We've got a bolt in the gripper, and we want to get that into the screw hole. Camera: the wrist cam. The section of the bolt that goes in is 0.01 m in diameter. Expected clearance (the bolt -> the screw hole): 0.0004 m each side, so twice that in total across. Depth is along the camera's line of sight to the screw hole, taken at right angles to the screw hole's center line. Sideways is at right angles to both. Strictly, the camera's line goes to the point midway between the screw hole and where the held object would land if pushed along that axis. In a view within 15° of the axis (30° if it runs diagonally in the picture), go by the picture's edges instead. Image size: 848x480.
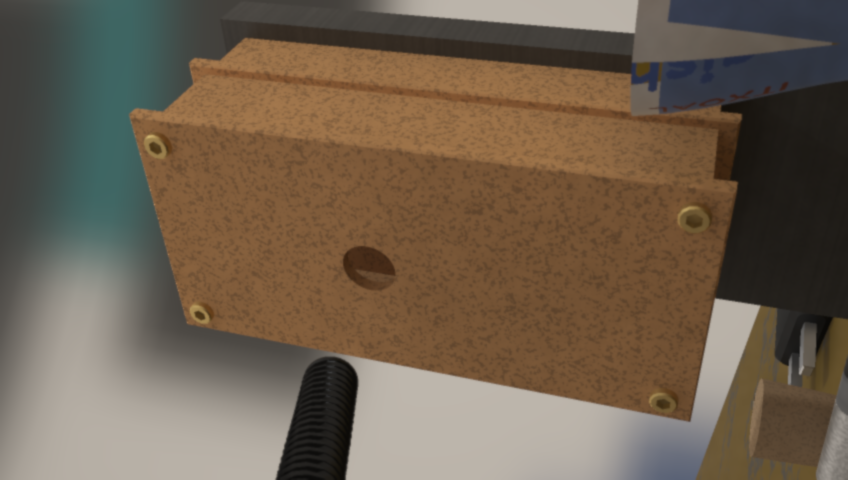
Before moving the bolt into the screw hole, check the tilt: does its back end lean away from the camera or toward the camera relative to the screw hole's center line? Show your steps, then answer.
If it were straight, the bolt would be seen about 52° from end-on
It's seen about 29° from end-on
Its back end leans 52 - 29 = 23° toward the camera, so its tip points away from the camera
Final answer: Toward
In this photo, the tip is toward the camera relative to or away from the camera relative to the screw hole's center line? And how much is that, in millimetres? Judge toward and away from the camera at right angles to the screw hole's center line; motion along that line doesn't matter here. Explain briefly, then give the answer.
Tip at (331, 380), screw hole at (369, 268)
Gap along the axis ≈ 25.2 mm
Pushed straight in, it lands at (380, 289)
Its miss has a component of 12.9 px away from the camera
Scale that way ≈ 3.66 px/mm
Offset = 12.9 / 3.66 = 3.5 mm
Final answer: Away, 3.5 mm
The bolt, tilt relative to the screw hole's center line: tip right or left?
Left
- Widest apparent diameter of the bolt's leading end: 55 px
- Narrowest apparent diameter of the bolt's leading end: 48 px
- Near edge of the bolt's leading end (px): (341, 357)
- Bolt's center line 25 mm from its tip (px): (314, 463)
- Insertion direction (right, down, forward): [0.30, -0.58, 0.75]
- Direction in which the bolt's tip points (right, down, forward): [0.00, -0.34, 0.94]
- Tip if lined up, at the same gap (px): (317, 357)
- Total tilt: 25 deg
